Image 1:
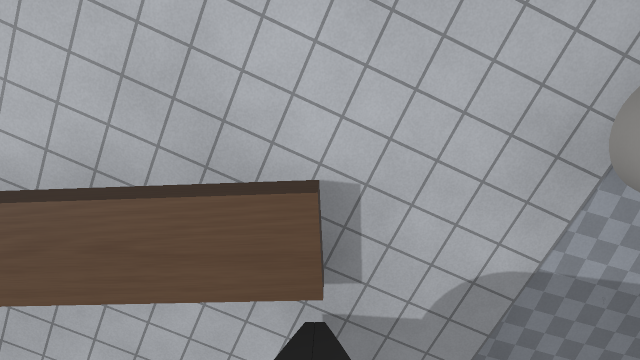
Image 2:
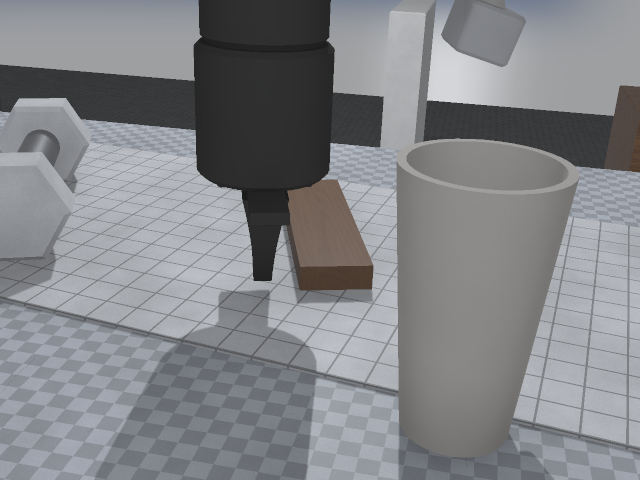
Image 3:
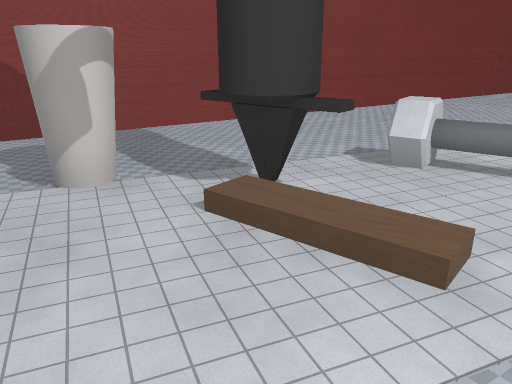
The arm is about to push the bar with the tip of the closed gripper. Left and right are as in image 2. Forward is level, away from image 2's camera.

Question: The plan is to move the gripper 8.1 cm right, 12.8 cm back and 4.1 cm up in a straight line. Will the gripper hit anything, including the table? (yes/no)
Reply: yes
